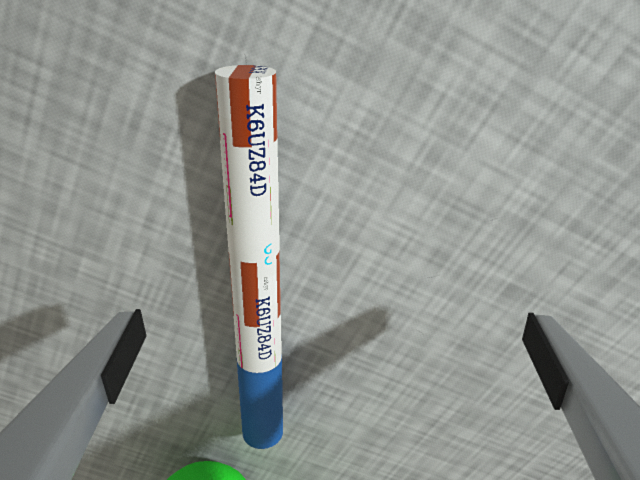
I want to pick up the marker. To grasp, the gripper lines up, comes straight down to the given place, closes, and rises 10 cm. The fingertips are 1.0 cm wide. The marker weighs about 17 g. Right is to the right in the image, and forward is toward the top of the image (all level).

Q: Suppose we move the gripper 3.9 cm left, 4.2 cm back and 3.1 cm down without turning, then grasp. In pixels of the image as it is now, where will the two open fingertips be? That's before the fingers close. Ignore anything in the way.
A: (87, 354) and (370, 357)

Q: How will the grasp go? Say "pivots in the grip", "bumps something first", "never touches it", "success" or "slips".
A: success
